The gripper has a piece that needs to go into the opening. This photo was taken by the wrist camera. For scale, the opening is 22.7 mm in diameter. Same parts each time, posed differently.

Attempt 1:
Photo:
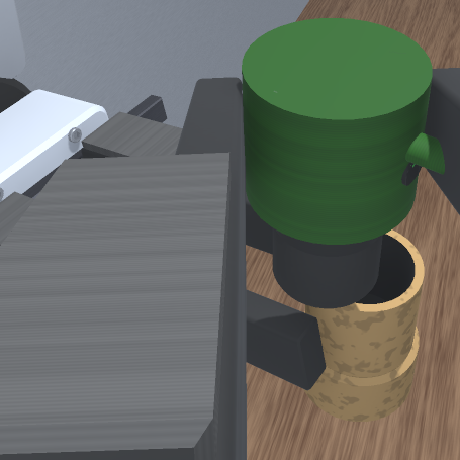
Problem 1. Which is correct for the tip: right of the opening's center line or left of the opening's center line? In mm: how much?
8.5 mm left

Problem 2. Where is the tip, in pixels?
(325, 269)

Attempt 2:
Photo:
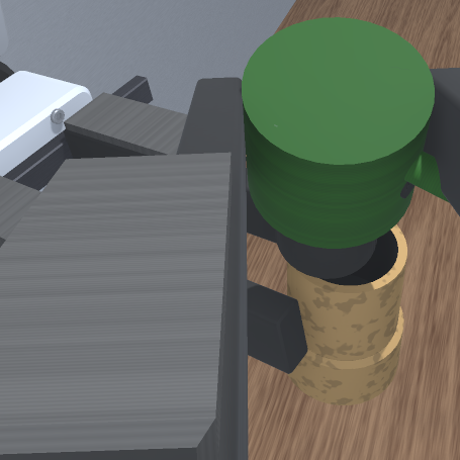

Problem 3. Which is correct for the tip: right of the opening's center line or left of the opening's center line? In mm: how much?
4.7 mm left

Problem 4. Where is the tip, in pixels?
(325, 235)

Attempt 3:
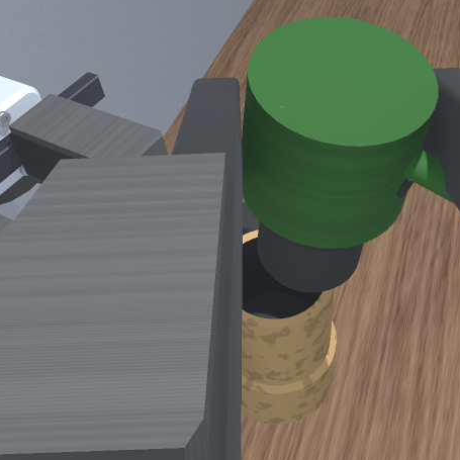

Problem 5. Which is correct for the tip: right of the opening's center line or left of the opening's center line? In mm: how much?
7.2 mm right

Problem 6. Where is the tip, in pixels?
(307, 250)

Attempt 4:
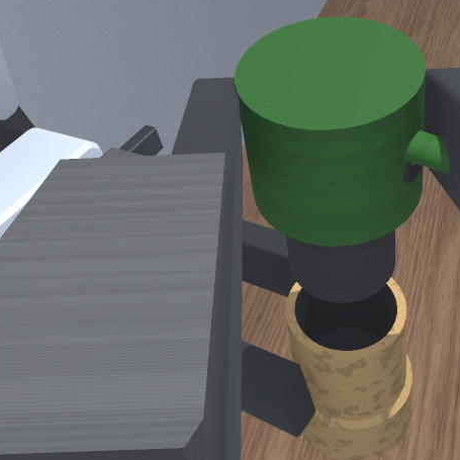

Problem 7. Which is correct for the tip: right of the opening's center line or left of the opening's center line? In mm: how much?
0.0 mm

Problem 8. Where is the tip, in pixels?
(342, 262)

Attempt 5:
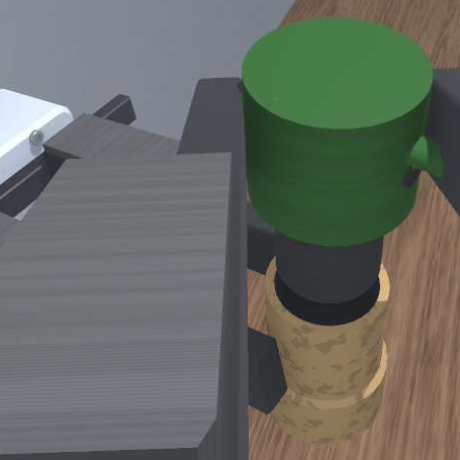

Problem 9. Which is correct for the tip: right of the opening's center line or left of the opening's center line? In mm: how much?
0.0 mm

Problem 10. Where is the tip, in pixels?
(327, 263)

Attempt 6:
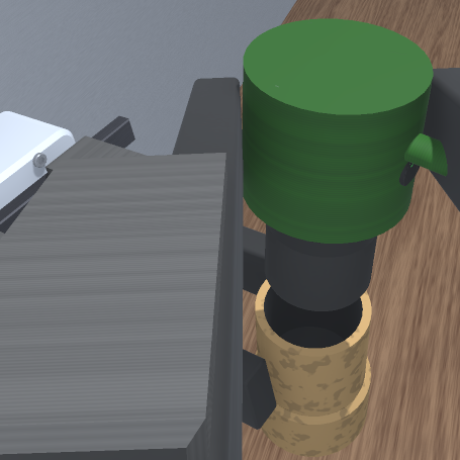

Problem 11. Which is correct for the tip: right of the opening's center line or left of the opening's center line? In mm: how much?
0.7 mm right

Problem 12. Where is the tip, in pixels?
(317, 273)

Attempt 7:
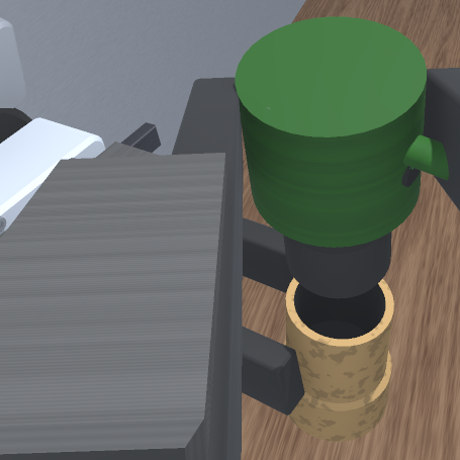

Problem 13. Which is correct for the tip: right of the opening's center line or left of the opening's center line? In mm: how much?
0.9 mm left

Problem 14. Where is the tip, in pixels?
(338, 257)

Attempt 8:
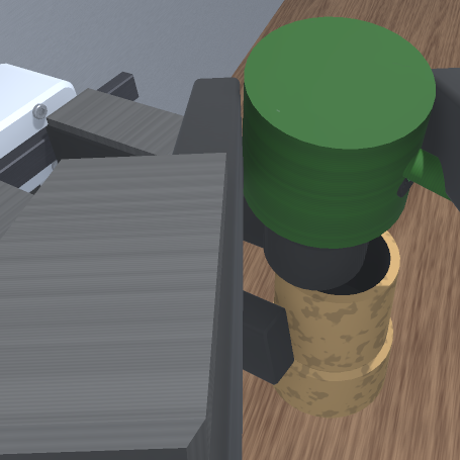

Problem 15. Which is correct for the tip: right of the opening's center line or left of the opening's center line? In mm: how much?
5.1 mm left

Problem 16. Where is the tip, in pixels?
(313, 248)
